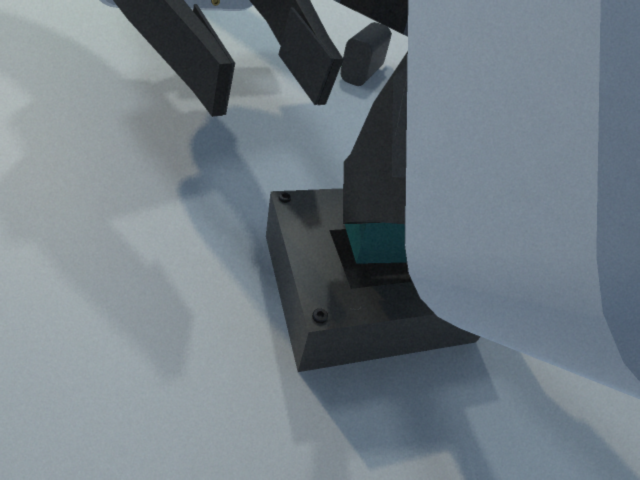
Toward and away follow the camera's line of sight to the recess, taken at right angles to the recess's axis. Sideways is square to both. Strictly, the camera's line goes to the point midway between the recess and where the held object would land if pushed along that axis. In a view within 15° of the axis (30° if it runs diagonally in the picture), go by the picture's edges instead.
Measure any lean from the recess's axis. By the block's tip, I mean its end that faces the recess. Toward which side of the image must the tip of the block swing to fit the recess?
Left

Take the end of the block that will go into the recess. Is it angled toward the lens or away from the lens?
Toward the lens

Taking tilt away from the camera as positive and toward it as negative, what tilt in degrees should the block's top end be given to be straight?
-3.4°

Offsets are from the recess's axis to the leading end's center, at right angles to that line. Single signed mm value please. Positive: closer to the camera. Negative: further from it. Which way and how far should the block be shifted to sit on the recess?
5.0

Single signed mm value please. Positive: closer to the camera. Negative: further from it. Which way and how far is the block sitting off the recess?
-5.0

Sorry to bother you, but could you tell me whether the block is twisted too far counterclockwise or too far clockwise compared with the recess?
Clockwise
